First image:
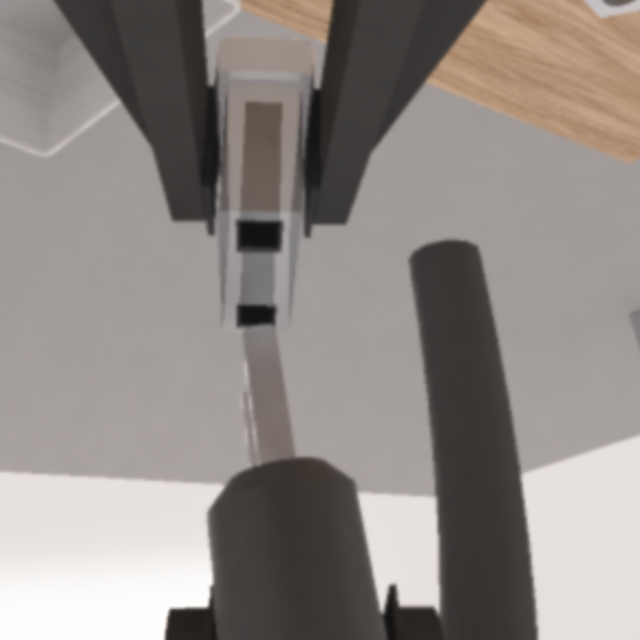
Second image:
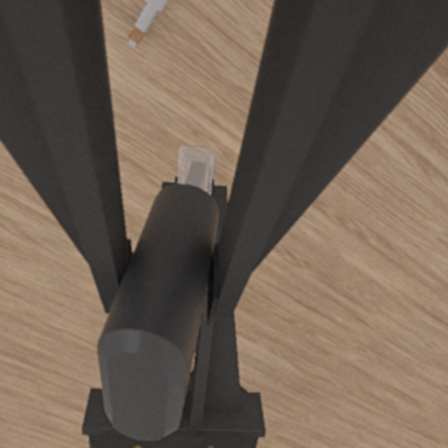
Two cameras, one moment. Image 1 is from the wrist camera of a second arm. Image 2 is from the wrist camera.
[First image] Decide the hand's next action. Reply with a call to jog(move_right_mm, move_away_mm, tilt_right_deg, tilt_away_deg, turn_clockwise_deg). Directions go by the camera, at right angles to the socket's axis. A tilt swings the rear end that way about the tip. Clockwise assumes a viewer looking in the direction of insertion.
jog(-0.3, -16.7, -10, 0, 0)
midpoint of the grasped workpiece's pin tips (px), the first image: [256, 367]
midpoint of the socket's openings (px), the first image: [257, 280]
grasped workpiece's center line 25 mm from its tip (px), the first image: [286, 581]
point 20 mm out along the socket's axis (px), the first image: [251, 455]
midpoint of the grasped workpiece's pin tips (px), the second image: [196, 200]
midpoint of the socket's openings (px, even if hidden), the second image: [193, 231]
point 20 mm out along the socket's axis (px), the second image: [192, 277]
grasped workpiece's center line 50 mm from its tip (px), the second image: [155, 341]
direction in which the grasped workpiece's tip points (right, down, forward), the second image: [0.14, -0.67, 0.73]
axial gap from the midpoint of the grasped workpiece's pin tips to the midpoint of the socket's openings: 4.7 mm
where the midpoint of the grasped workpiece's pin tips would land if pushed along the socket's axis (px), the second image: [196, 191]
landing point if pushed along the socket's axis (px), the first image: [257, 333]
